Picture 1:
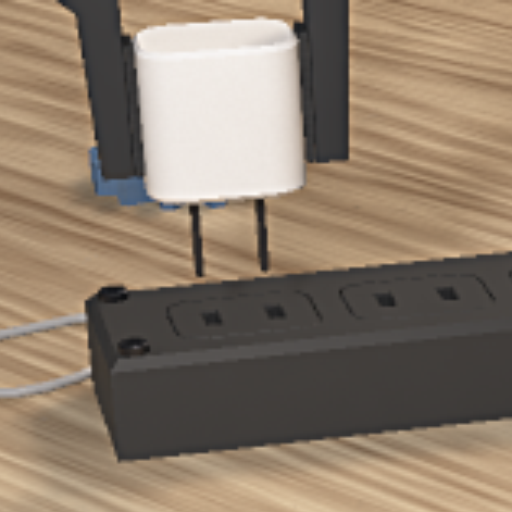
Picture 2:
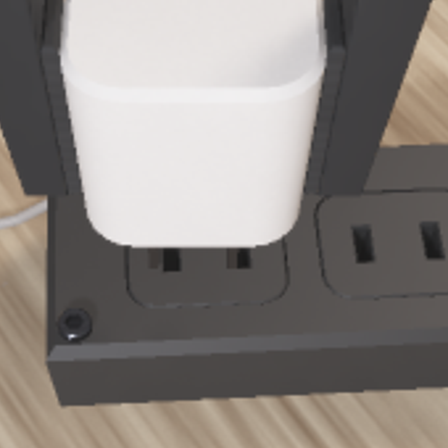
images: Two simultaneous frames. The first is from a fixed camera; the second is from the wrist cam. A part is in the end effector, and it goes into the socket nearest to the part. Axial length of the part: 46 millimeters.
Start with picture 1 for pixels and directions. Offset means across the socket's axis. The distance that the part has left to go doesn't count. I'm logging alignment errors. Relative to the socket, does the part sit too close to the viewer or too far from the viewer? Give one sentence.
It sits too close to the viewer.

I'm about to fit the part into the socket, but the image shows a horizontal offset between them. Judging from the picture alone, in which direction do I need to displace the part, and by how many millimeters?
Right, 1.6 mm.

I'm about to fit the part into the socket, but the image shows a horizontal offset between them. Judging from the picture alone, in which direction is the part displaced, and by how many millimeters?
Left, 1.6 mm.
